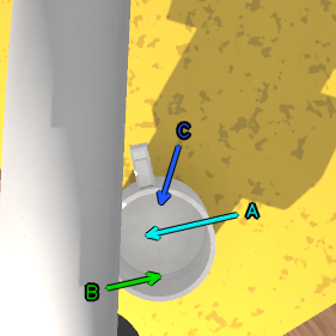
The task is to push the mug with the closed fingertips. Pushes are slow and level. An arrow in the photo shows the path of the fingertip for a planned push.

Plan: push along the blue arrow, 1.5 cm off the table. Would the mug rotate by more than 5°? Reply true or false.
false
